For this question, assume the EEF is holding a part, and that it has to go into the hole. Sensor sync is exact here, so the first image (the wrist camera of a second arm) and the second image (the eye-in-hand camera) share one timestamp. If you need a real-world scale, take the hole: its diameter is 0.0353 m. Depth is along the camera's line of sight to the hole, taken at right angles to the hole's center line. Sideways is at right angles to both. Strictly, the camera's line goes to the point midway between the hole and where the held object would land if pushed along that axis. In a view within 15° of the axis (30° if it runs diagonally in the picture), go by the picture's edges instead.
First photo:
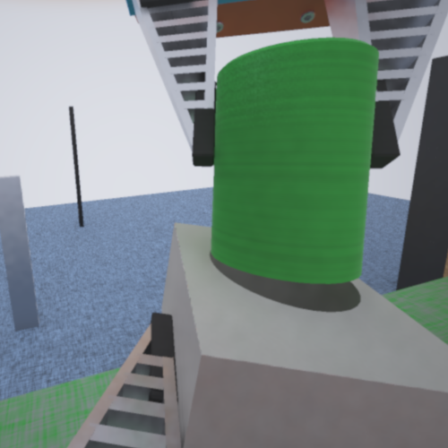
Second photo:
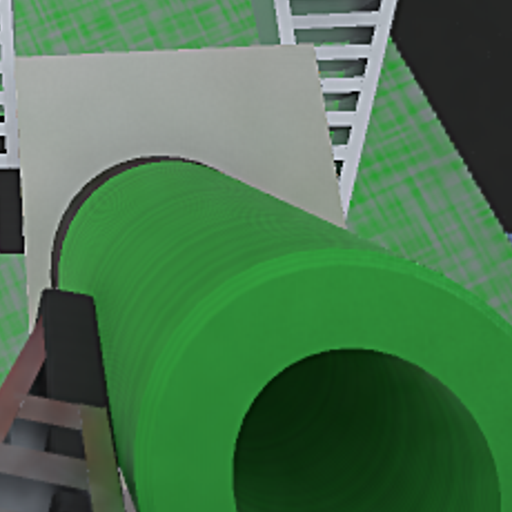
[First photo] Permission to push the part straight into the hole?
No. Tilt the part's rear end 9° right and 5° toward the camera, pivoting on its leading end. Then guide it straight in.
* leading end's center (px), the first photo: [278, 257]
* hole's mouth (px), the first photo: [277, 268]
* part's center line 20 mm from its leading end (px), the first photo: [282, 181]
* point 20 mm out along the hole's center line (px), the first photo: [295, 195]
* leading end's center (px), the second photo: [177, 282]
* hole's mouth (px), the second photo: [170, 278]
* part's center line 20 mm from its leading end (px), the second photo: [228, 337]
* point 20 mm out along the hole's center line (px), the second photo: [197, 304]
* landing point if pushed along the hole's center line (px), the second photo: [174, 279]
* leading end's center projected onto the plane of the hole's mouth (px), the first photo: [275, 268]

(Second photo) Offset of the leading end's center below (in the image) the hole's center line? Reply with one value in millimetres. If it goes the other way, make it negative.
0

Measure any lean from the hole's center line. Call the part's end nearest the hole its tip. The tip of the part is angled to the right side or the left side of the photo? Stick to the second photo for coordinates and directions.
It is angled to the left side.

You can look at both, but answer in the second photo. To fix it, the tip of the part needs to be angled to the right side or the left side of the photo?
It needs to be angled to the right side.
